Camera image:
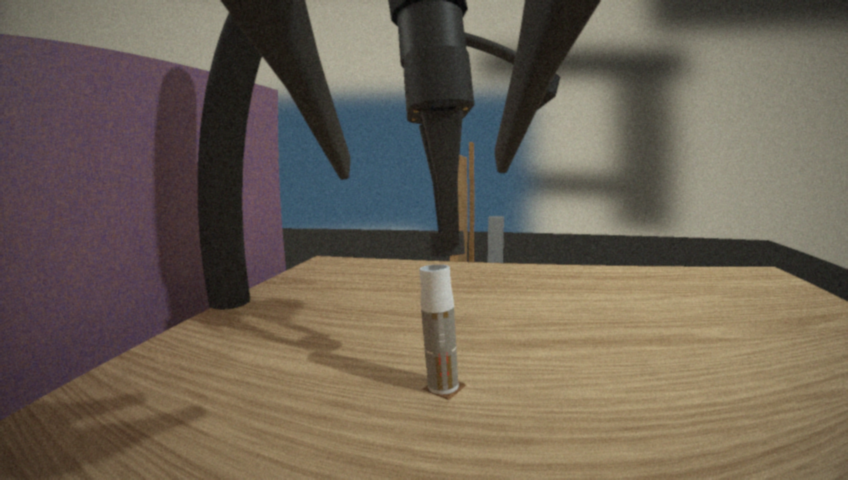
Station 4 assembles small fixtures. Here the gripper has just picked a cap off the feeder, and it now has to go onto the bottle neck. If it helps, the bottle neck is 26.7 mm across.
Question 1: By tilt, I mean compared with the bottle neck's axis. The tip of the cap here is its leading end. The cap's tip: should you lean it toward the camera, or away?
away
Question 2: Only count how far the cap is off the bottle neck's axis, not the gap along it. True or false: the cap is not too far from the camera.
False
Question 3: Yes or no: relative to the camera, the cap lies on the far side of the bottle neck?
Yes
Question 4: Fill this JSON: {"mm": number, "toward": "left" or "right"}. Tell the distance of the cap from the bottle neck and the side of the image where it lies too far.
{"mm": 13, "toward": "right"}
